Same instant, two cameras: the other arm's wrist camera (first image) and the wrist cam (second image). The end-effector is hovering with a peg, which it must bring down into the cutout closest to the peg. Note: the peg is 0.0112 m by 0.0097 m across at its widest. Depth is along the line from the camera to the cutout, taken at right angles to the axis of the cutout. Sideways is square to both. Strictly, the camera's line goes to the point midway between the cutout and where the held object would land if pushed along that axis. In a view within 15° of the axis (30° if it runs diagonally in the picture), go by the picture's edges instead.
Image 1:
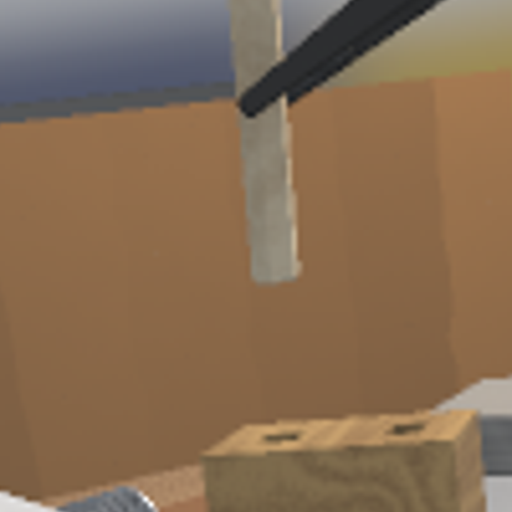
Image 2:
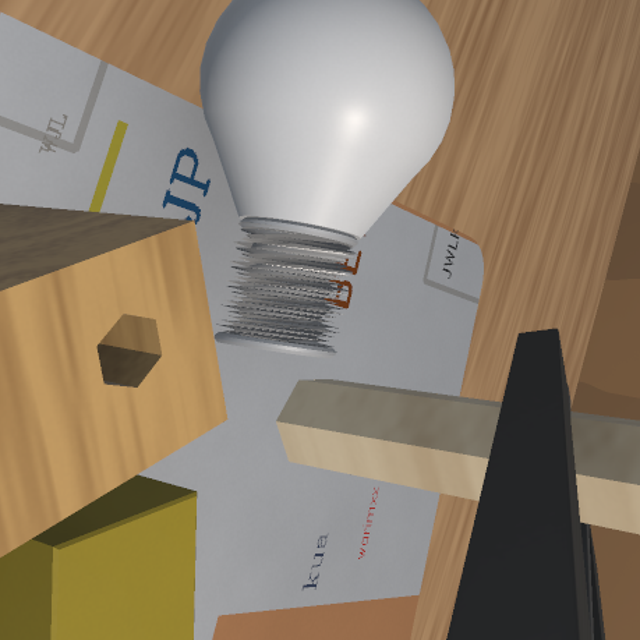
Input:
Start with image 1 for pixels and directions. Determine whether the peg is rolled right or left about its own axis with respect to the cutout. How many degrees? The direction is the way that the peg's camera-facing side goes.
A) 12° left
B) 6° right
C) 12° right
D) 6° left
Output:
B

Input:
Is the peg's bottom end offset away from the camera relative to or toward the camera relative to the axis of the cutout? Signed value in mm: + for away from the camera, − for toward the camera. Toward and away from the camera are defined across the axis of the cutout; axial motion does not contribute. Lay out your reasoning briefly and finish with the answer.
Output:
Image 1: tip at [276, 279], cutout at [281, 437]
Image 2: tip at [308, 418], cutout at [130, 350]
Let g be the gap along the axis, d the offset away from image 1's camera, and s the offset to the right in image 1
s ≈ 3.3 mm
In image 1 it looks 35.5 mm out along the axis: 0.98 g + 0.18 d = 35.5
In image 2 it looks 4.1 mm across the axis (down is positive): 0.65 d + 0.76 s = 4.1
Solving: g = 35.8 mm, d = 2.4 mm
Answer: 2.4

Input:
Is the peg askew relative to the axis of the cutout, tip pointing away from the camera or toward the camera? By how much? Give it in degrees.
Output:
away, 6°

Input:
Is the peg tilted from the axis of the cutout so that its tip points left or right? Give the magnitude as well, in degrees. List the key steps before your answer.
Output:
Tip at [276, 279]
50 mm back along its center line: [257, 43]
If it were straight, that would be at [247, 46]
The difference has a component of 9.7 px right
At about 4.66 px/mm, that's 9.7 / 4.66 = 2.1 mm
Its tail end leans asin(2.1 / 50) = 2° that way, so its tip points left
Answer: left, 2°
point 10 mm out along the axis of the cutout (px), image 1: [275, 395]
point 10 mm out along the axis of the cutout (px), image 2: [178, 359]
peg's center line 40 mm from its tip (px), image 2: [576, 464]
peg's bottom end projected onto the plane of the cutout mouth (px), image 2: [120, 379]
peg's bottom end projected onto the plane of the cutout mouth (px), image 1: [295, 433]
